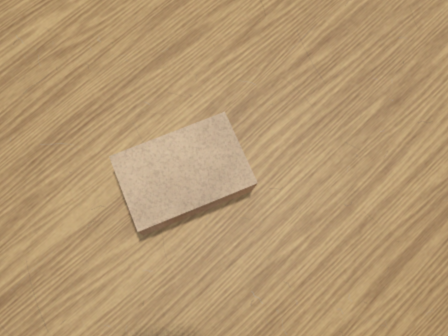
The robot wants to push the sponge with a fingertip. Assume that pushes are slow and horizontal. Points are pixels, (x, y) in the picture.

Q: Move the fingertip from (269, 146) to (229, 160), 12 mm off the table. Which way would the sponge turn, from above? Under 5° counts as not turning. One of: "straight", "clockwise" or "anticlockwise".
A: straight
